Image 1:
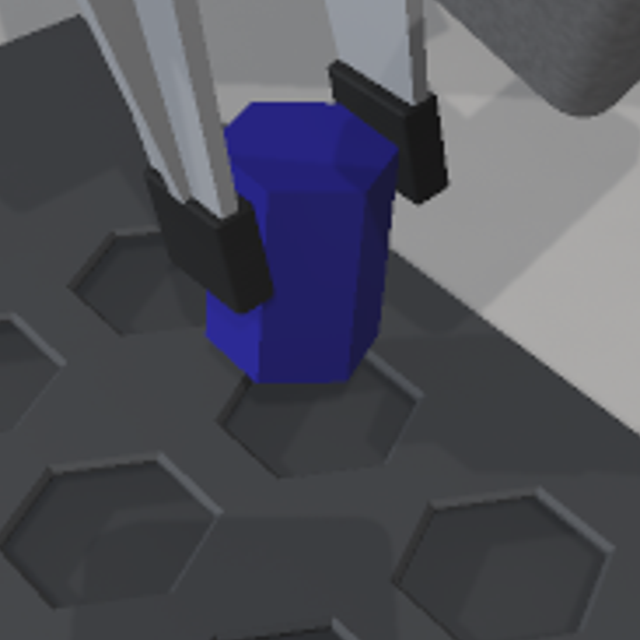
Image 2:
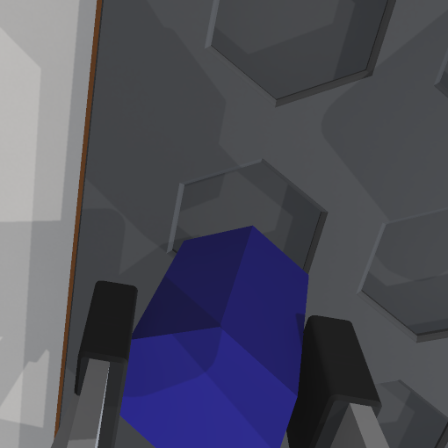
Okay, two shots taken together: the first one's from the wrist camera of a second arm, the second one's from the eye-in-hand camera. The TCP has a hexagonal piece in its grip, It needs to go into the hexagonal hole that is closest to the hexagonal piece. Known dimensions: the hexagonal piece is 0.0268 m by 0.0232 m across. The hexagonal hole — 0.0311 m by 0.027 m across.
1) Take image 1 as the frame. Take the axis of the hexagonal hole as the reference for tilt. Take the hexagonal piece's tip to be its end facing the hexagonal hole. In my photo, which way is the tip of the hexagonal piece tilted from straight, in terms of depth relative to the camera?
Toward the camera
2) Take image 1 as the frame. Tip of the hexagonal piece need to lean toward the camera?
No
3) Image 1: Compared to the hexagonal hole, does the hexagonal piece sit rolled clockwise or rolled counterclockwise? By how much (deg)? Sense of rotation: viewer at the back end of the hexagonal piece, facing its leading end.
0°
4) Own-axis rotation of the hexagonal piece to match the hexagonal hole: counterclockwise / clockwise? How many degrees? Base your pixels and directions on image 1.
0°
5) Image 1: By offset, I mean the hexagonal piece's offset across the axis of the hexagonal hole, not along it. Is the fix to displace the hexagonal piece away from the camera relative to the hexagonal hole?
No
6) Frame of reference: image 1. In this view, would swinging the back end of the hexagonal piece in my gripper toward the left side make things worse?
No
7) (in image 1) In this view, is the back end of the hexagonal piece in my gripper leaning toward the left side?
No
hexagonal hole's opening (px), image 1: (320, 407)
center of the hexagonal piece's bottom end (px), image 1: (293, 334)
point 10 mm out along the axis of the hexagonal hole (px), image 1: (316, 359)
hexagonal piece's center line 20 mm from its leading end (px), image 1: (301, 226)
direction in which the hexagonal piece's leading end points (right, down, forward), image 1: [-0.15, 0.72, 0.67]
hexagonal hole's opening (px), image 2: (243, 233)
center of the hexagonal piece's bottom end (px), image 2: (236, 287)
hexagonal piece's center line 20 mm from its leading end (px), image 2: (217, 348)
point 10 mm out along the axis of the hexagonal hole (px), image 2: (242, 259)
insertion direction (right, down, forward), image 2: [0.22, -0.42, 0.88]
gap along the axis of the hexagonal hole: 0.0115 m
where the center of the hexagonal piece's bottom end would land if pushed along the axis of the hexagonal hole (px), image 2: (238, 256)
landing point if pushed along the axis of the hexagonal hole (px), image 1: (298, 390)
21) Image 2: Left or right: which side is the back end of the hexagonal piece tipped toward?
Left
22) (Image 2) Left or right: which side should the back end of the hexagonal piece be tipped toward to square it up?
Right
